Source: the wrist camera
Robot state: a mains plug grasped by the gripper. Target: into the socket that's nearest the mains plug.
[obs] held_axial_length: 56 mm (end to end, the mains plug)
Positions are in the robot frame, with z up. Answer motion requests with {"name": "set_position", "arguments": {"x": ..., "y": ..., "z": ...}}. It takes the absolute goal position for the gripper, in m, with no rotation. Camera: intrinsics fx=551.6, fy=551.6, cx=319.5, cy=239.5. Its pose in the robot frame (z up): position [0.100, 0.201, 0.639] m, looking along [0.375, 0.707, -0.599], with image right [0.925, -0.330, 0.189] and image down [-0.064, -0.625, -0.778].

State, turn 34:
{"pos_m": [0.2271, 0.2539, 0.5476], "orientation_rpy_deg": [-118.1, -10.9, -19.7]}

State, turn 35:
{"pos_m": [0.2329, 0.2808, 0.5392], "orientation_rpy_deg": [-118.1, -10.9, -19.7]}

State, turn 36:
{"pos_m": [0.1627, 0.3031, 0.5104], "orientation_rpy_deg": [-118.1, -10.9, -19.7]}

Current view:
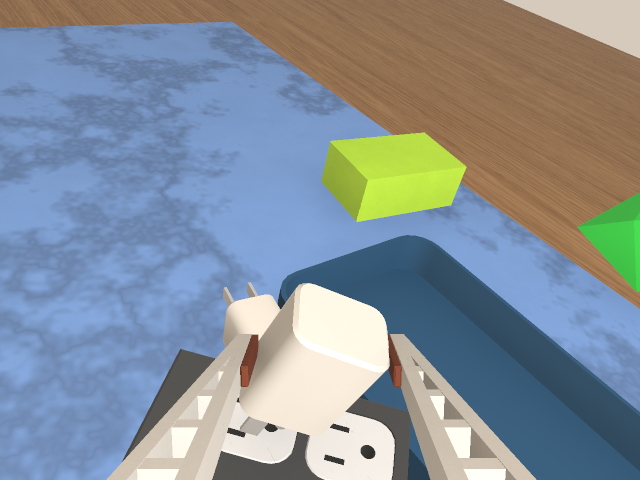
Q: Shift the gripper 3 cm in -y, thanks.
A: {"name": "set_position", "arguments": {"x": 0.1627, "y": 0.2731, "z": 0.5104}}
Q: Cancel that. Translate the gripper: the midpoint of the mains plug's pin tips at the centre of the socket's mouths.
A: {"name": "set_position", "arguments": {"x": 0.1605, "y": 0.3054, "z": 0.5069}}
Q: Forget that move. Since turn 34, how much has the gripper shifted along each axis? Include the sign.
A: [-0.0644, 0.0492, -0.0372]
